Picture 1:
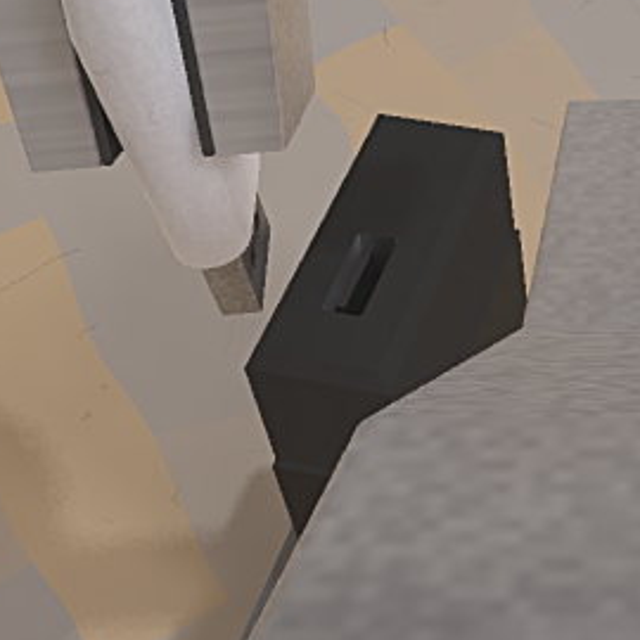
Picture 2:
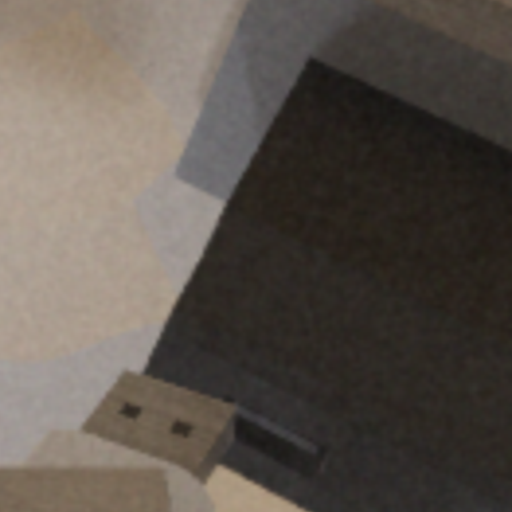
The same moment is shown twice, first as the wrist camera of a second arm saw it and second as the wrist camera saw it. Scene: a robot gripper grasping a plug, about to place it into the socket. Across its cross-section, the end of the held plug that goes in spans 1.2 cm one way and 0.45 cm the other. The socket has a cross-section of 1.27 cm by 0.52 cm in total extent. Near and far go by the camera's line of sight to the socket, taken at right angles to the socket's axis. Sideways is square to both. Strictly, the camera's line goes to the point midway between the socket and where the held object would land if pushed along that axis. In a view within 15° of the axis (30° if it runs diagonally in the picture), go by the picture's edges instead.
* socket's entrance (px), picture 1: (360,273)
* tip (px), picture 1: (247,270)
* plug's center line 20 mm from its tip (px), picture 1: (197,153)
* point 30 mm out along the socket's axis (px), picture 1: (316,86)
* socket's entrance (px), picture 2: (269,438)
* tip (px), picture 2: (179,403)
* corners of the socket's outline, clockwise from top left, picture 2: (223,394), (333,452), (315,481), (207,424)
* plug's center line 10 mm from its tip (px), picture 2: (136,465)
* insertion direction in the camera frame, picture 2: [0.43, -0.50, 0.75]
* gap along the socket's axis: 9.7 mm
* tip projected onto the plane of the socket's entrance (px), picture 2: (209,344)
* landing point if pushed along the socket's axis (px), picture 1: (264,325)
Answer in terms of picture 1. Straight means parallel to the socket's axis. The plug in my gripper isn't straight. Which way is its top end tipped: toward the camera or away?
Toward the camera.
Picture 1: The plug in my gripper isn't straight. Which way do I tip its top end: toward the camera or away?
Away from the camera.
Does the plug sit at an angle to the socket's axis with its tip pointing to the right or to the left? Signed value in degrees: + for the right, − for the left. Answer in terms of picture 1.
3
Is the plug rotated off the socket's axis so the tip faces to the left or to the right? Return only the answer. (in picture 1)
right
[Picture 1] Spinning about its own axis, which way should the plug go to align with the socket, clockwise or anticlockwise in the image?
It should go clockwise.
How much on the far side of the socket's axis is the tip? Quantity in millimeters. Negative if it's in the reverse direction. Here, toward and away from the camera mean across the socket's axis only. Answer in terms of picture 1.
-4.0
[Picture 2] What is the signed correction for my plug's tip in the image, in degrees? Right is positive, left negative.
-5°
